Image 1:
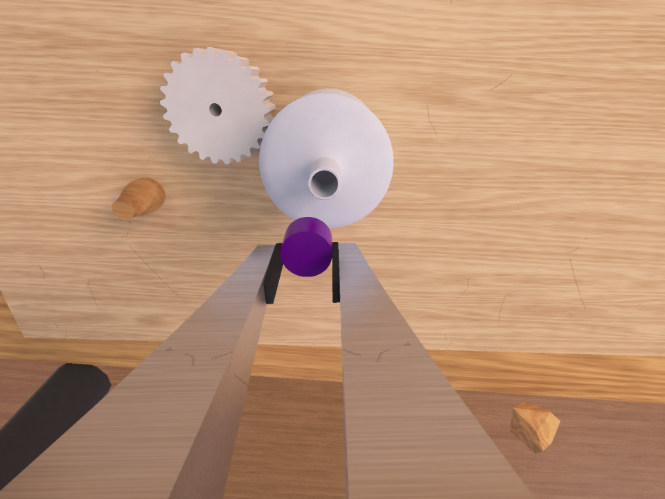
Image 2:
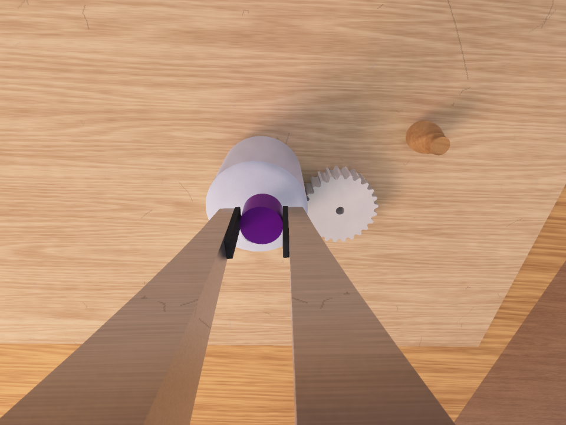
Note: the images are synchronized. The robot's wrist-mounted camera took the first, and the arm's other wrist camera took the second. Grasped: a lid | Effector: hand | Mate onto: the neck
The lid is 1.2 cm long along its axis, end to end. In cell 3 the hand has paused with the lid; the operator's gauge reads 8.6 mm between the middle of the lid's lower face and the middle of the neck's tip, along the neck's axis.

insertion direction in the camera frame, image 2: [-0.02, -0.47, 0.88]
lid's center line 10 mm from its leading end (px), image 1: (306, 252)
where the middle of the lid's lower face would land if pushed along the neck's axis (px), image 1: (310, 228)
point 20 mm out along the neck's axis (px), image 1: (322, 204)
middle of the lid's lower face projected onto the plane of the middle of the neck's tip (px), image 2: (264, 202)
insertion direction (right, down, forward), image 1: [0.00, -0.46, 0.89]

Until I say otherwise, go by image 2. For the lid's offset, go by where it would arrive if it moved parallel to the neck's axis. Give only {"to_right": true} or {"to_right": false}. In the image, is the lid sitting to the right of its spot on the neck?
{"to_right": true}
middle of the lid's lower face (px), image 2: (263, 211)
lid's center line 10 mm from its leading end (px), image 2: (261, 223)
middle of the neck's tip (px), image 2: (253, 234)

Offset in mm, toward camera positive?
17.0 mm
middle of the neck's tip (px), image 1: (324, 184)
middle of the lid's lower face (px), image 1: (308, 238)

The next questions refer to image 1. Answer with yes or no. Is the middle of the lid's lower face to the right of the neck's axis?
no

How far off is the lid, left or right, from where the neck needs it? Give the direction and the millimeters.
2.7 mm left
